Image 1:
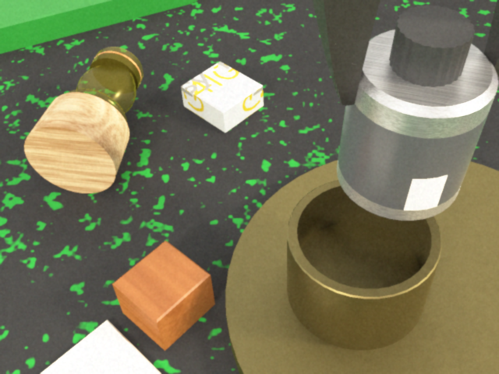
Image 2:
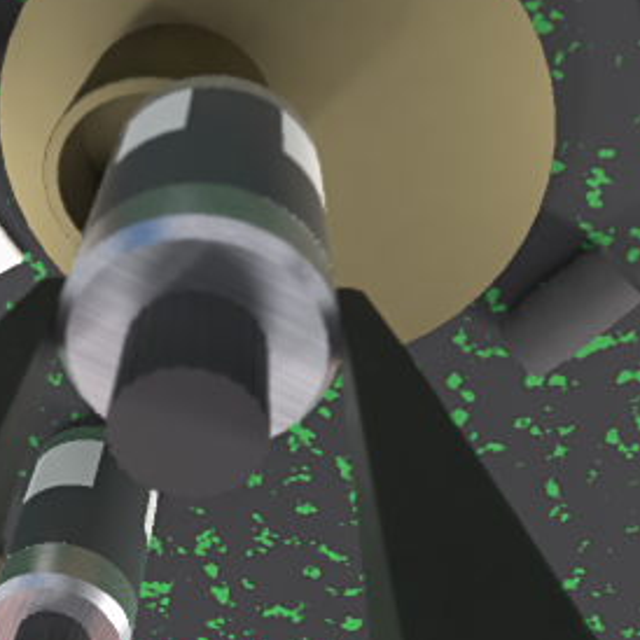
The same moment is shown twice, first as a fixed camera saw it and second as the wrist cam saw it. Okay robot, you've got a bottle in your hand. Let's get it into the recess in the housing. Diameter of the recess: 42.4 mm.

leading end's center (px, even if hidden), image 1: (396, 177)
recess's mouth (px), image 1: (363, 232)
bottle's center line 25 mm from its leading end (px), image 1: (411, 119)
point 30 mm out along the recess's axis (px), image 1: (373, 166)
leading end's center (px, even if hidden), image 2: (217, 163)
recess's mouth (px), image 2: (154, 184)
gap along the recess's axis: 10 mm
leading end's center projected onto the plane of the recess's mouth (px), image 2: (221, 137)
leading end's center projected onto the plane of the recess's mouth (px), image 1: (392, 197)
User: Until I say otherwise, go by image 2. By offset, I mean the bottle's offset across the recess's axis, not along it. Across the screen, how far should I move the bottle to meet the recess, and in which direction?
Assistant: 11 mm to the left
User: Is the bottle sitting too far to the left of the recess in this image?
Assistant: No
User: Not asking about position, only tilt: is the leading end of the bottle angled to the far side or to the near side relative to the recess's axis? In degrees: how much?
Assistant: 0 degrees
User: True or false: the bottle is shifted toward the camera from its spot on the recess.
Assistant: True
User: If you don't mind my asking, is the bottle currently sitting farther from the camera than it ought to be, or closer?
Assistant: closer
